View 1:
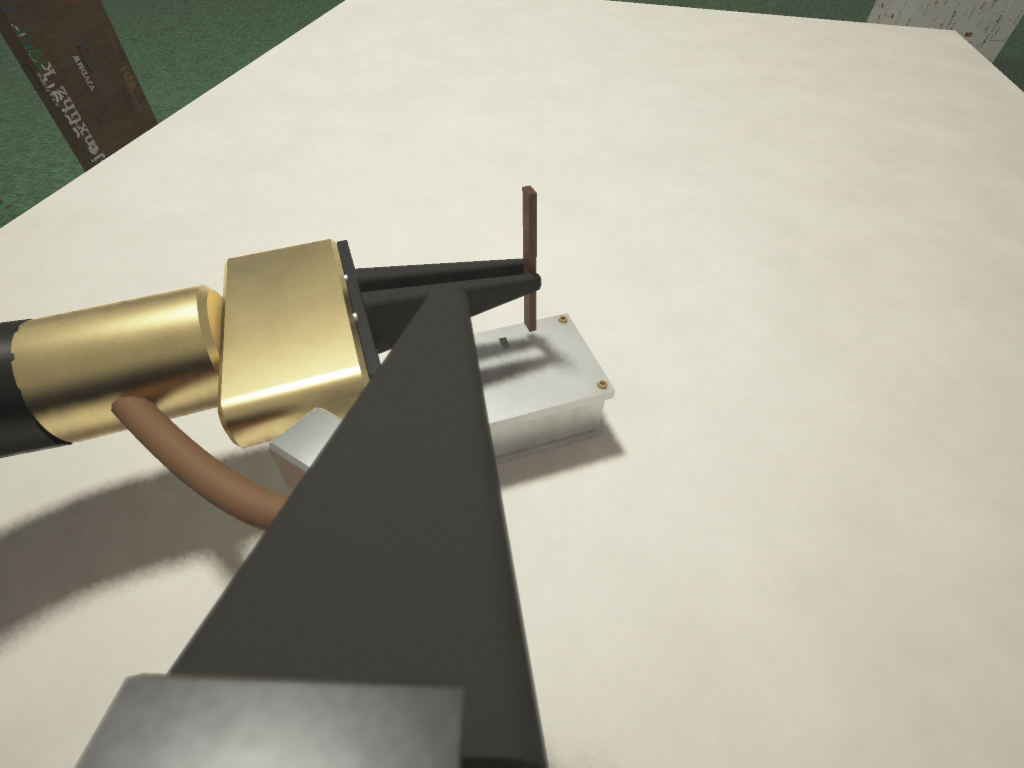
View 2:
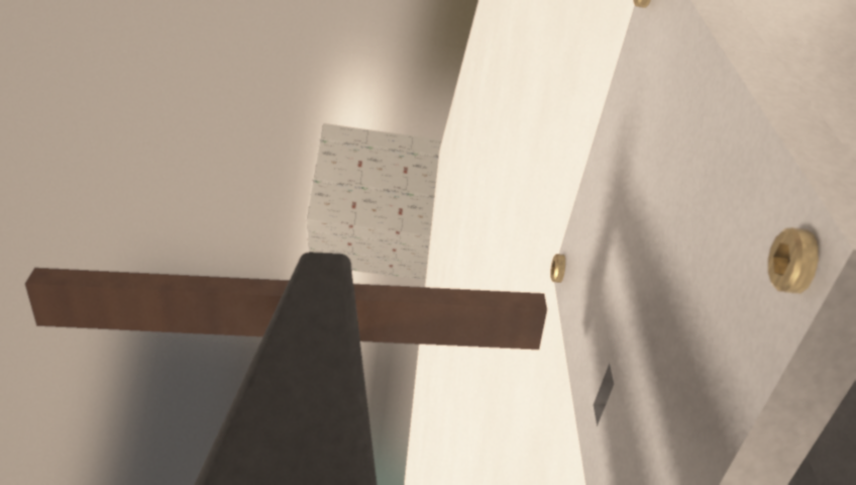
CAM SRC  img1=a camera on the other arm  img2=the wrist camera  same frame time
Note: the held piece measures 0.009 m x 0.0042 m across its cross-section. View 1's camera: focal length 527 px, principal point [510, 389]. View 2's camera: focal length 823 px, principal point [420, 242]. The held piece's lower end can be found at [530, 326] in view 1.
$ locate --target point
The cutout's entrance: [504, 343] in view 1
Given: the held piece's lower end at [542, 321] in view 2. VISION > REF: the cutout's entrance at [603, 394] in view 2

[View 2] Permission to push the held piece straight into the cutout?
Not yet. Swing the held piece's back end 4.5° toward the top of the picture, pivoting on its tip. Shift the held piece 10 mm toward the bottom of the picture and 12 mm to the near side. Then slide it straight in.
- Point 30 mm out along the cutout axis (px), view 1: [505, 303]
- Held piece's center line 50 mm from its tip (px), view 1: [529, 251]
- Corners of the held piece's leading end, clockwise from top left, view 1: [524, 323], [530, 321], [536, 330], [529, 332]
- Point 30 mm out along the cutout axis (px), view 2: [405, 370]
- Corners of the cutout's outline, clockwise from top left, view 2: [609, 362], [614, 384], [596, 427], [592, 404]
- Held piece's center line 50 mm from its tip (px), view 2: [239, 306]
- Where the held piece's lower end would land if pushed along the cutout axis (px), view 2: [587, 327]
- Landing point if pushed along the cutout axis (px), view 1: [529, 336]

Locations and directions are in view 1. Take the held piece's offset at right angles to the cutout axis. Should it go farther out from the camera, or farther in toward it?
Farther in toward the camera, 7 mm.

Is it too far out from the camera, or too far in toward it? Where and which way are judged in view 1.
Too far out from the camera, 7 mm.
